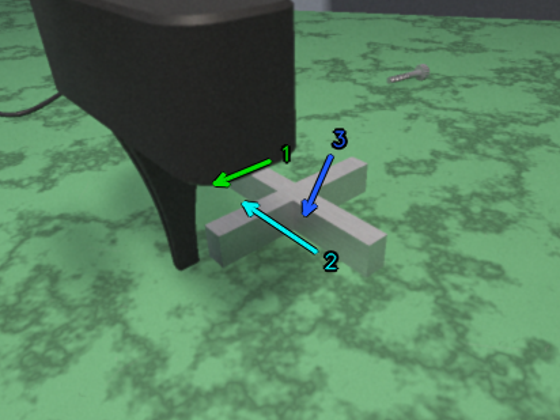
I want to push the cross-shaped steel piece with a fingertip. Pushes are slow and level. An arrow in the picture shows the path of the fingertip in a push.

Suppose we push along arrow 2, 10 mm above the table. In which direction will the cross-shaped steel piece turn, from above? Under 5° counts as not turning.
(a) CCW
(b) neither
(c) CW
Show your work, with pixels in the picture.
The push goes from (315, 251) to (244, 203).
In the picture, it goes mostly left.
The center of mass is at (294, 206).
The push's line passes below the center of mass.
Pushing left, below the center of mass, turns it clockwise.
Answer: c
